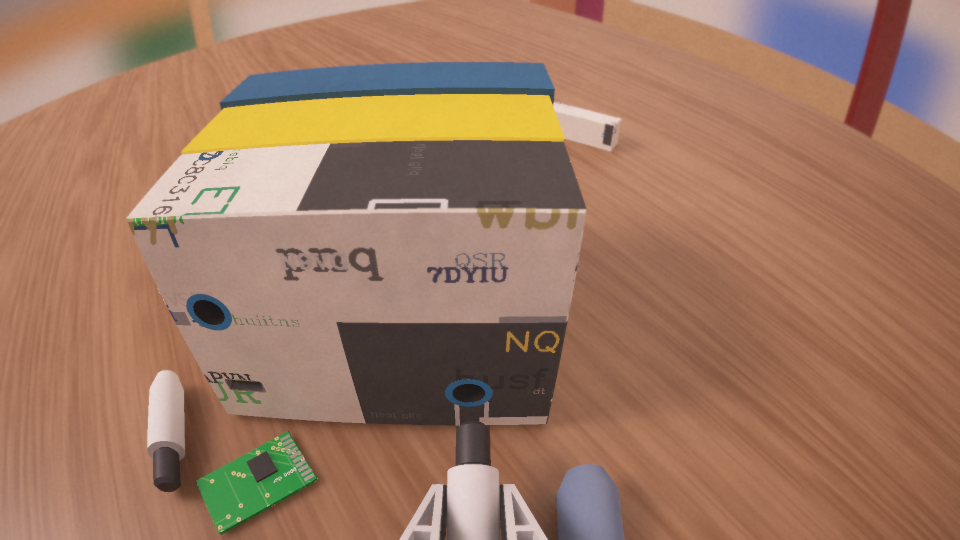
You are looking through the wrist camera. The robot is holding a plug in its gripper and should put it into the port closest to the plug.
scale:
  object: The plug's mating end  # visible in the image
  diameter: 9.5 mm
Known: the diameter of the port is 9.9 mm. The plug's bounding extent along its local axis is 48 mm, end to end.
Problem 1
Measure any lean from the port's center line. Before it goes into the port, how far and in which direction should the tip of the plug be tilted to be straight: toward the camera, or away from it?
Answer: 8° away from the camera
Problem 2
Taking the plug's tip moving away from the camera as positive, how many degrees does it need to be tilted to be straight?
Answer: 8°
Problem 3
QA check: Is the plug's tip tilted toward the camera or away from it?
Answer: The tip is tilted 8° toward the camera.
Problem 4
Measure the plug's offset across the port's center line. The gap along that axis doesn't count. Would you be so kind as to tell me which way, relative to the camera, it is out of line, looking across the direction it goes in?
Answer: Toward the camera
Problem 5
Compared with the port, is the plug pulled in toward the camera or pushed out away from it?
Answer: Pulled in
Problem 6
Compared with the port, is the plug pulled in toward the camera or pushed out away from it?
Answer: Pulled in
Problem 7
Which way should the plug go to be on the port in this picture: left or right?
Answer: left
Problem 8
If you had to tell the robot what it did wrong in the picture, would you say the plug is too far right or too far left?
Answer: I'd say it's too far right.
